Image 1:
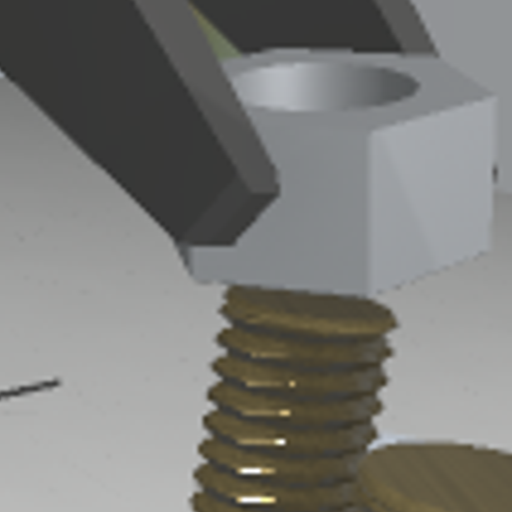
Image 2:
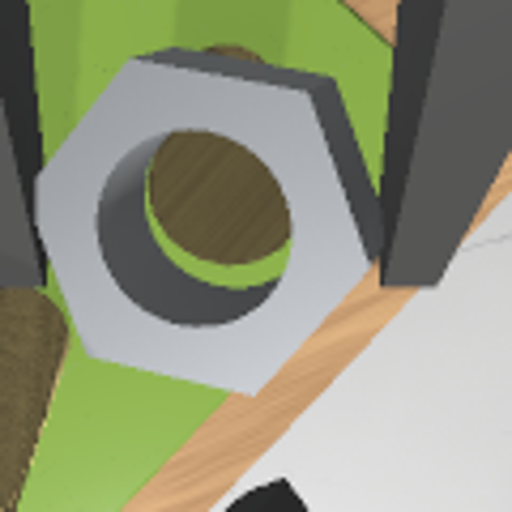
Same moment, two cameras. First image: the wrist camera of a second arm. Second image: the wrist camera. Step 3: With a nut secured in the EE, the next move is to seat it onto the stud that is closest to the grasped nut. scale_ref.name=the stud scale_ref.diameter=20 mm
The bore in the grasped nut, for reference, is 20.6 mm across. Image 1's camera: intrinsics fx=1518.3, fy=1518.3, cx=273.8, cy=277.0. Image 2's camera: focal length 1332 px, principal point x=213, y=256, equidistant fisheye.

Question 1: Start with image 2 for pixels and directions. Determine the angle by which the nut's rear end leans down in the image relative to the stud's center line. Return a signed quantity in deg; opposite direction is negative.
-1
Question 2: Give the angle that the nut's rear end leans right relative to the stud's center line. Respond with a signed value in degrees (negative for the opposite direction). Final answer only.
-14
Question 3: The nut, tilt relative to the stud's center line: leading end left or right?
Right
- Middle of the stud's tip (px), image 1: x=311, y=300
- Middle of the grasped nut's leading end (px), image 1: x=321, y=238
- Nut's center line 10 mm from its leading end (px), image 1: x=320, y=149
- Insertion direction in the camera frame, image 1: [-0.15, 0.97, 0.19]
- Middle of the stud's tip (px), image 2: x=229, y=187
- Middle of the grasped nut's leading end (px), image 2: x=231, y=199
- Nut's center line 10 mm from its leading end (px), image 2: x=209, y=216
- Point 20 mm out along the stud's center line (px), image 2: x=232, y=226
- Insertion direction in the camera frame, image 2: [0.00, -0.25, 0.97]
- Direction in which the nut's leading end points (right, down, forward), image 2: [0.24, -0.22, 0.94]
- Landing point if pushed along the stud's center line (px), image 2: x=230, y=187
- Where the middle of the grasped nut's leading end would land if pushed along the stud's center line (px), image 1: x=311, y=300
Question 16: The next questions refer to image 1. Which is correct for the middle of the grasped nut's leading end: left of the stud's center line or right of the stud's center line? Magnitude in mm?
0 mm
